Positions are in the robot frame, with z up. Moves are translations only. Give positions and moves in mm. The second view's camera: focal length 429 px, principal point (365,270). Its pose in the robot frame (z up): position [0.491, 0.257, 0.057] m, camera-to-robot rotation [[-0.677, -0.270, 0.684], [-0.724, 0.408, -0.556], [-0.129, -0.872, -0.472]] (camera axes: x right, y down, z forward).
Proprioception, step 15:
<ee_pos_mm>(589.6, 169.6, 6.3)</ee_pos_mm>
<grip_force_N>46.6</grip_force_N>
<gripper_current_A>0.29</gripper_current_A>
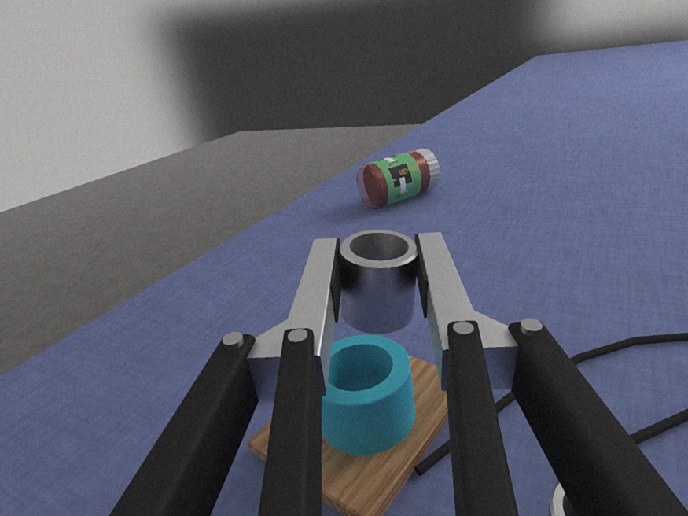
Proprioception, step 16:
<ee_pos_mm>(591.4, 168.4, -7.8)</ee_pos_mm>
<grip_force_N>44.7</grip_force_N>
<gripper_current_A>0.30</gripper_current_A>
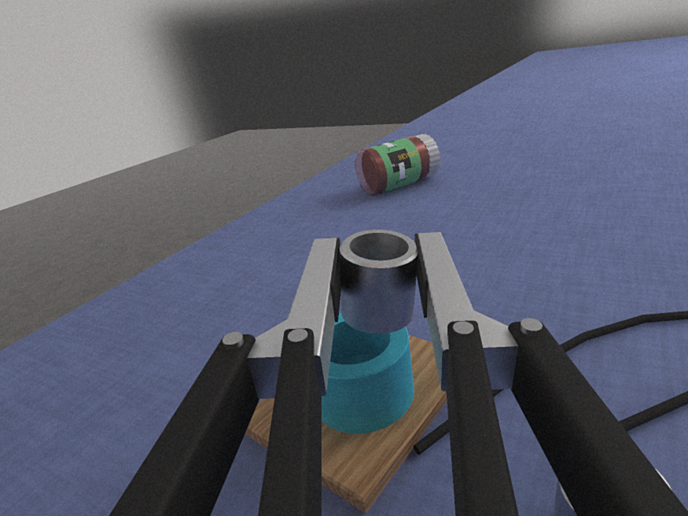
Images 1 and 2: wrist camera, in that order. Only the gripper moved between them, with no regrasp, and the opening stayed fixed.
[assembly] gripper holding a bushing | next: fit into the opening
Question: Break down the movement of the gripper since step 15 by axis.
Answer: (1.8, -1.2, -14.1)
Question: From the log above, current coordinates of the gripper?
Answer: (591.4, 168.4, -7.8)
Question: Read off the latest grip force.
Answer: 44.7 N
